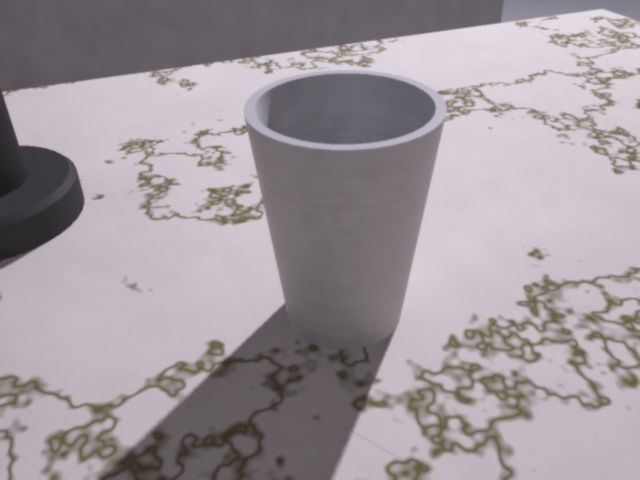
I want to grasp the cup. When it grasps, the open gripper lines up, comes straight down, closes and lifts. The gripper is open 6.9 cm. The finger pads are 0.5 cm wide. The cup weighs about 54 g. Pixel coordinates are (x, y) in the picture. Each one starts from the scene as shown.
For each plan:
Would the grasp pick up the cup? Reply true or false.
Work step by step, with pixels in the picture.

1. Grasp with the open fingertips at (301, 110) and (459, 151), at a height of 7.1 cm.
Way in: clear.
The fingers overlap it by 1.9 cm from their tips.
They meet a corner or a slope.
That's too steep for friction to hold.
Answer: false

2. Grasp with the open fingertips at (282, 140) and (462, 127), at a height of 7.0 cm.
Way in: a finger hits the cup at (273, 88).
Answer: false
